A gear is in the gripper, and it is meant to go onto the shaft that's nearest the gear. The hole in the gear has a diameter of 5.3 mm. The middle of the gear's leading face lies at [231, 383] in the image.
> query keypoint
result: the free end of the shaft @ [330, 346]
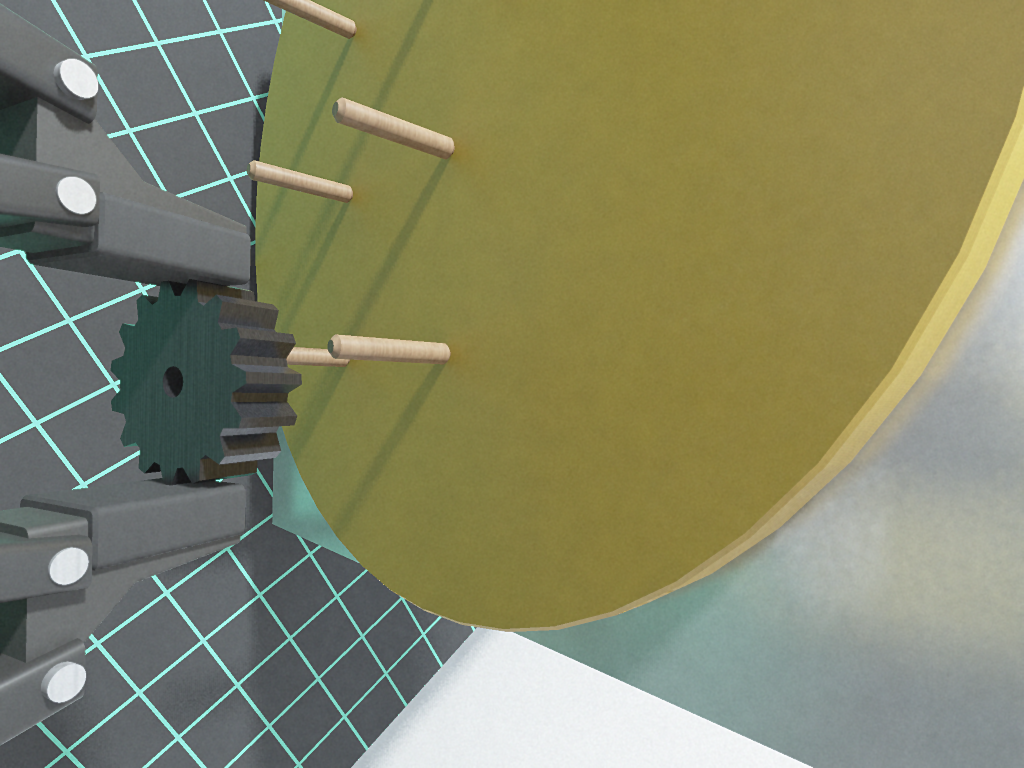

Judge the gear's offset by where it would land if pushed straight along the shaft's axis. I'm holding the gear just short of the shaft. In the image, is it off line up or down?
down
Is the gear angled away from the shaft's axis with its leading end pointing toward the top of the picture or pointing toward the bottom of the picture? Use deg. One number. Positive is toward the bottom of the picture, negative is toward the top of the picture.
1
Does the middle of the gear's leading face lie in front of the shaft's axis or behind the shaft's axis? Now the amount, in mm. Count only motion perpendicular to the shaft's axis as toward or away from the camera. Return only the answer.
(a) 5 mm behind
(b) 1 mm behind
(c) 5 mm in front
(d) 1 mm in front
d
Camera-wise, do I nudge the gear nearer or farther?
farther
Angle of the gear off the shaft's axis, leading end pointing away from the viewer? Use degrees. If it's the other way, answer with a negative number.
21
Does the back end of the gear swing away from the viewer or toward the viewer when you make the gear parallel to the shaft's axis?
away
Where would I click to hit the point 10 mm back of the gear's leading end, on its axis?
[181, 382]
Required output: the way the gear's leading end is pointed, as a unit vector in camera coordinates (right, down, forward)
[0.44, 0.01, 0.90]
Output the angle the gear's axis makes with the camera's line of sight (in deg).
51 degrees
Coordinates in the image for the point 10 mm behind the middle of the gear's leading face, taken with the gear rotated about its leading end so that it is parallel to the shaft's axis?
[171, 382]
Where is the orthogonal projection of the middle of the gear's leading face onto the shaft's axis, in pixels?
[230, 339]
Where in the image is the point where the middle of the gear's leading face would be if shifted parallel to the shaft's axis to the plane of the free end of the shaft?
[332, 385]
